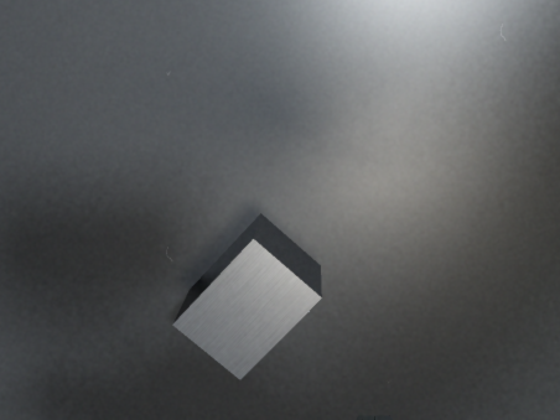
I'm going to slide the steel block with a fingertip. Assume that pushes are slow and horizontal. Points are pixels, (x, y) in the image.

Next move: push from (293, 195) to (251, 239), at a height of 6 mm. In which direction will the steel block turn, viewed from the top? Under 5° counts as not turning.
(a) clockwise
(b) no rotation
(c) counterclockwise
c
